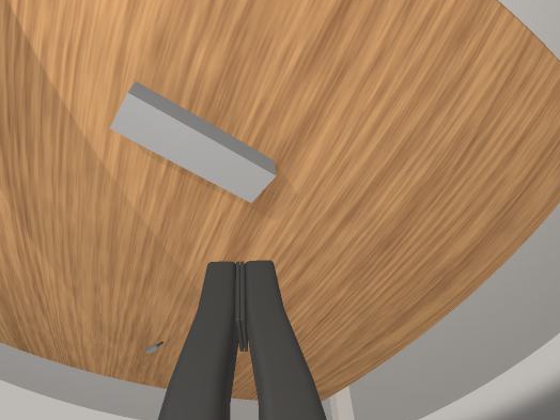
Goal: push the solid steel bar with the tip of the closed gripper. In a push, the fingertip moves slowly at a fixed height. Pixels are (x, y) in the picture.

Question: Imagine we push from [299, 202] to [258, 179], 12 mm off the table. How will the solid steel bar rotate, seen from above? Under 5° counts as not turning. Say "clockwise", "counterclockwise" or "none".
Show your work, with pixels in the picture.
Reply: In the picture, it goes mostly left.
The center of mass is at [195, 144].
The push's line passes through the center of mass.
Pushing left, through the center of mass, slides it with almost no turn.
Answer: none
